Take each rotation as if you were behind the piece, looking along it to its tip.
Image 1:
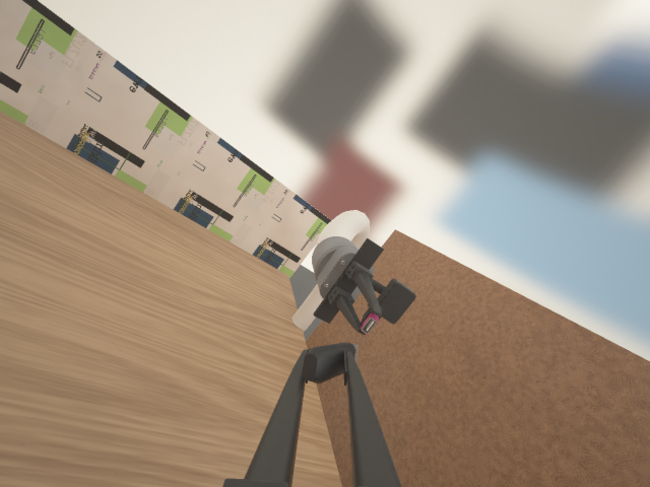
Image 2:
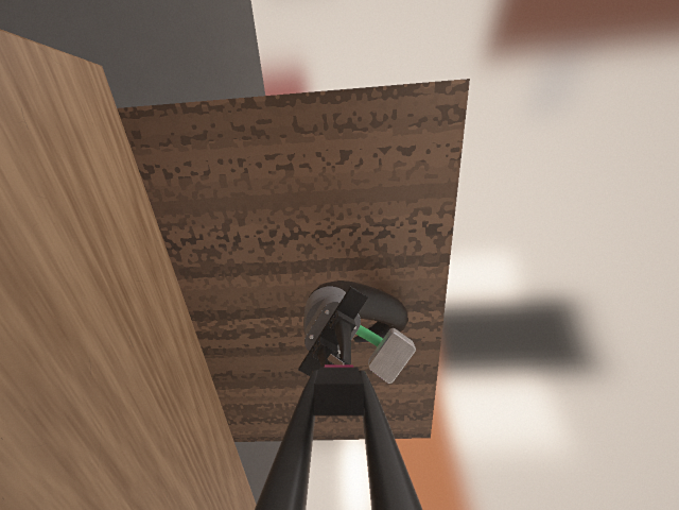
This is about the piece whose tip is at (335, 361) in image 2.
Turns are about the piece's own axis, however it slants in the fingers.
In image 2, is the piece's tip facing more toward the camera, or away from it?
Toward
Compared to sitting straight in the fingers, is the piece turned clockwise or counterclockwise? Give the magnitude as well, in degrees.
Clockwise, 7°
